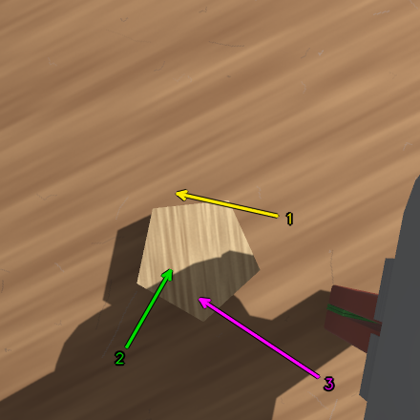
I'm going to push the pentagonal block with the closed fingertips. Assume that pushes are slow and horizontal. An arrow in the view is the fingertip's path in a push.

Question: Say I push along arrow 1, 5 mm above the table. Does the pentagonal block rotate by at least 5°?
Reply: Yes
